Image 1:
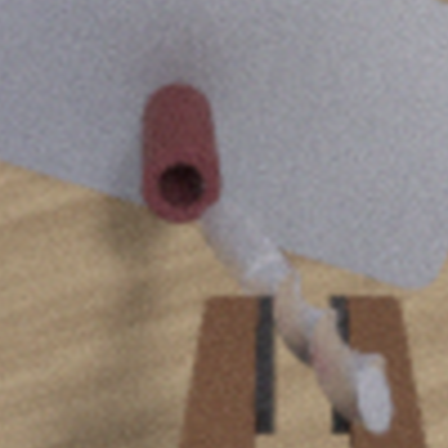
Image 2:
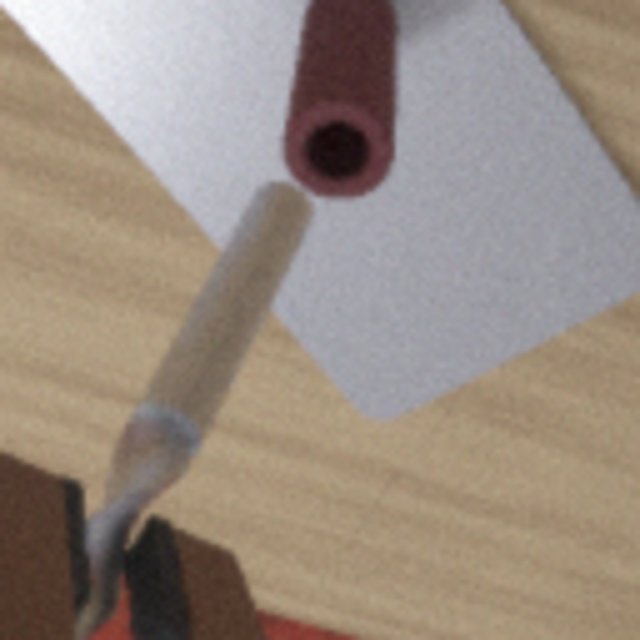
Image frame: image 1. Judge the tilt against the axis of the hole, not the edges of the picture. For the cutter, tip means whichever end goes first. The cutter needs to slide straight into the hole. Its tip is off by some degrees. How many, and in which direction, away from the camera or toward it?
11 degrees, away from the camera.
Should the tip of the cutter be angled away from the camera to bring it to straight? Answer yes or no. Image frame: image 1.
no
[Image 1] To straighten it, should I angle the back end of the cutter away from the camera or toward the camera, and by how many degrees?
Away from the camera, 11 degrees
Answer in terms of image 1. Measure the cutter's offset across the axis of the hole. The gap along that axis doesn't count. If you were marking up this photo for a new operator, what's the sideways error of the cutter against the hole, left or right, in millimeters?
Right, 6 mm
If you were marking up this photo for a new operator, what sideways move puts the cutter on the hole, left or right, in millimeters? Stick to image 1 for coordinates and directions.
Left, 6 mm
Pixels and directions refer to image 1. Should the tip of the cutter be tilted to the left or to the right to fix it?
The tip should be tilted to the right.
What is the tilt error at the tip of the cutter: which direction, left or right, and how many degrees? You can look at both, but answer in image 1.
Left, 8°
